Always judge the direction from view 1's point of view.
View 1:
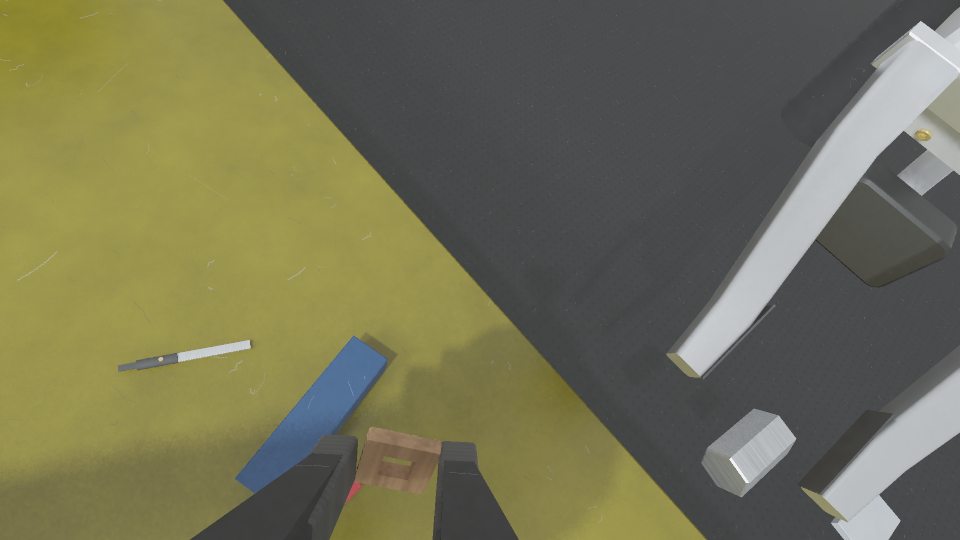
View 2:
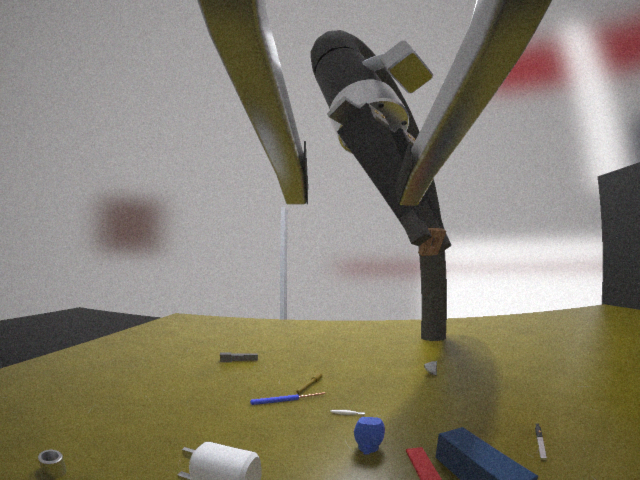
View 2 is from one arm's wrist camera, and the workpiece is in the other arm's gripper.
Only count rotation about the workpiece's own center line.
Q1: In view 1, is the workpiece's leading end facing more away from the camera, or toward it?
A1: away

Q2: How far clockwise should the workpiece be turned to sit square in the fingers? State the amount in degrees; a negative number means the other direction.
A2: -13

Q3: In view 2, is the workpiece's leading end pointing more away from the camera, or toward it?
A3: toward

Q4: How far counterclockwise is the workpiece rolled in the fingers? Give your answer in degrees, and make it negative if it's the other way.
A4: -13
